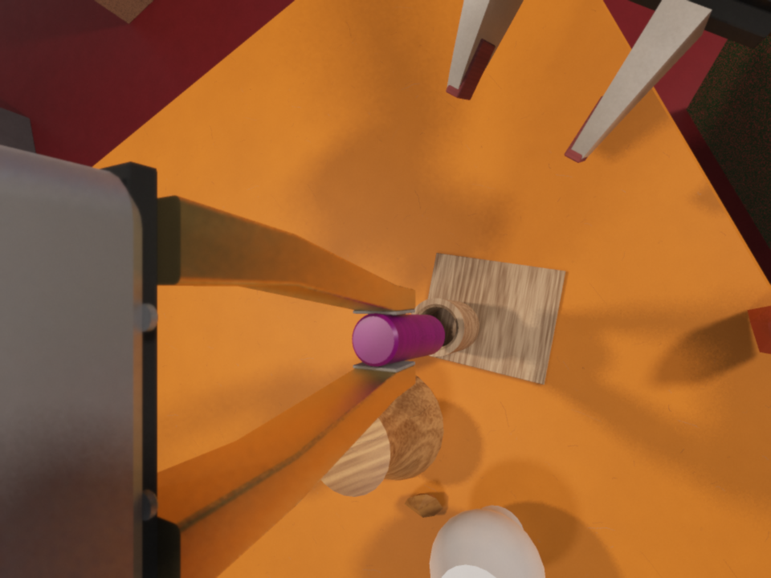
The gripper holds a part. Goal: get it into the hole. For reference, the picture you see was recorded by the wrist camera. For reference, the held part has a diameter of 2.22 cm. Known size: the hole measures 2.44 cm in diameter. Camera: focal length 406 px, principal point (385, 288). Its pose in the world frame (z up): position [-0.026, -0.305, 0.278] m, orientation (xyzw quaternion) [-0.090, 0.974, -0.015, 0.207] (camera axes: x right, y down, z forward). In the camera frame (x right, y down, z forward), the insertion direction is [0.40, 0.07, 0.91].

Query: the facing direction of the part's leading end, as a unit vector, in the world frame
[-0.06, -0.01, -1.00]

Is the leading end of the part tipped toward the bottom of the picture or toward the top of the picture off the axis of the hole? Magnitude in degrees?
0 degrees

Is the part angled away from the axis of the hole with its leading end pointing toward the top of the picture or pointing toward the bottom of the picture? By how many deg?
0 degrees

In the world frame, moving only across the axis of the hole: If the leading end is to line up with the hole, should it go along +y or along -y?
-y

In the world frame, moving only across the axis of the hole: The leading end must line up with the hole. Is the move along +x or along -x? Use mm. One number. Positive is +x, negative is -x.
+1.5

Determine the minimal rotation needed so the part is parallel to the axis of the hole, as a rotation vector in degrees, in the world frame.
[1, -3, 0]

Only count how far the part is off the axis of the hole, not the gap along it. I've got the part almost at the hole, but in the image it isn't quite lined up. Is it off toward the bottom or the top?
bottom

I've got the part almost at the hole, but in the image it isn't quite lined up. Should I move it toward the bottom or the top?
top

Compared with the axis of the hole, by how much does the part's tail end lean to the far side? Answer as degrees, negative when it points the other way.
+3

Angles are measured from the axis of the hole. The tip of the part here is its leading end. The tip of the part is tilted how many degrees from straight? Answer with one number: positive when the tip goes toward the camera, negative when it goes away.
+3°

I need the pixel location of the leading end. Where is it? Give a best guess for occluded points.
(426, 334)

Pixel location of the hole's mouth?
(435, 327)

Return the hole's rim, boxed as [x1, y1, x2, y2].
[416, 306, 455, 347]

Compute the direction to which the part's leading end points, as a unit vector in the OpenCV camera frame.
[0.45, 0.07, 0.89]

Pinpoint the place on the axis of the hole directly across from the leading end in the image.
(425, 327)

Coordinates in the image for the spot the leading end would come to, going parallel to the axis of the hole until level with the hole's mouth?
(436, 333)

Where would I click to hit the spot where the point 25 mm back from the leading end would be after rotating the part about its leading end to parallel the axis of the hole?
(410, 336)
